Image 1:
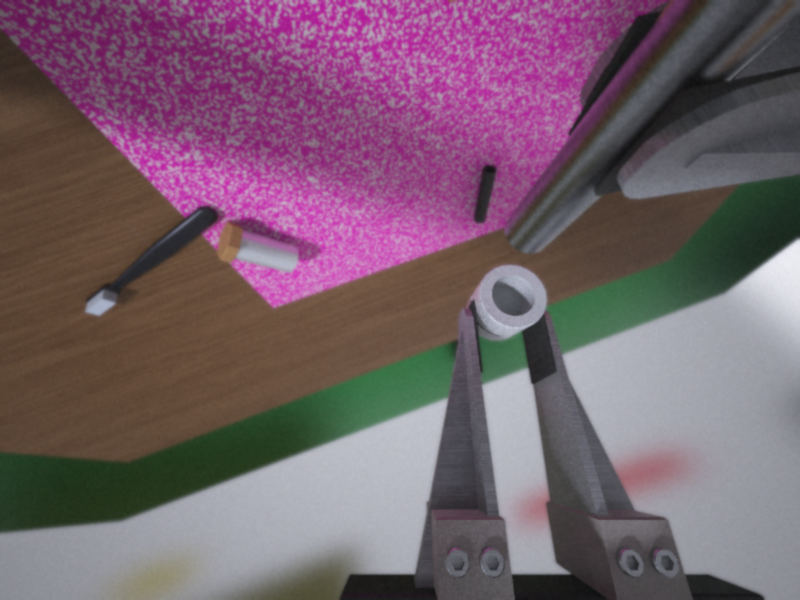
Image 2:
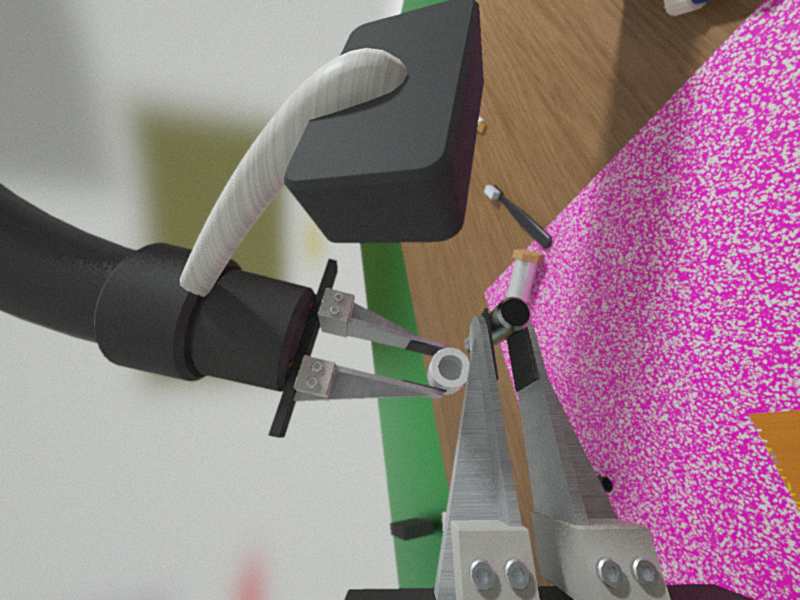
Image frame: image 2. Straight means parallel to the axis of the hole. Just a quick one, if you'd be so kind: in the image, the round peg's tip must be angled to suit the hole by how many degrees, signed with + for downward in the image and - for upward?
+6°
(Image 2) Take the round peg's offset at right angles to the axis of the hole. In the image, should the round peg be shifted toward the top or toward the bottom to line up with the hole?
Toward the bottom
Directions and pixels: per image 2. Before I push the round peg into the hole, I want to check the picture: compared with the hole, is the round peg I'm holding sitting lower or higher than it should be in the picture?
higher
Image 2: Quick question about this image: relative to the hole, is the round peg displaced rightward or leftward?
It's displaced rightward.
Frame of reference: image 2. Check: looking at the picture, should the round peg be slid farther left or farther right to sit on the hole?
Farther left
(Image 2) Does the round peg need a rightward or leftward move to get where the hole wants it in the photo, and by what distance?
Leftward, 8 mm
